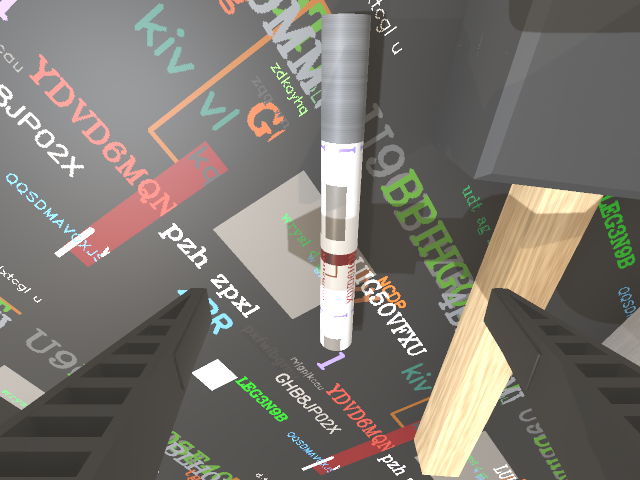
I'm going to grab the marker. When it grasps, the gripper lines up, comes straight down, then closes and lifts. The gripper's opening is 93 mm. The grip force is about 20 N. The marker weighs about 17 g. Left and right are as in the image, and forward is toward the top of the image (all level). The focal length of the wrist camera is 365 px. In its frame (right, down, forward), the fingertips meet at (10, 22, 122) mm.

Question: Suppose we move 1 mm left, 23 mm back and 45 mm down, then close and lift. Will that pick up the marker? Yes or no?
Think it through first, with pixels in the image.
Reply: Open fingertips: (238, 284) and (435, 285)
Their height above the table: 5 mm
Way in: clear.
The fingers overlap it by 11 mm from their tips.
Width at the pads: 15 mm
Once gripped, the pads press on it head-on.
Weight: about 17 g
Center of mass: (340, 211), 39 mm horizontally from the middle of where it's gripped
The pads can hold that.
Answer: Yes

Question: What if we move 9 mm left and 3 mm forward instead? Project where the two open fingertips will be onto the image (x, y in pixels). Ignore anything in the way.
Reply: (179, 296) and (460, 296)
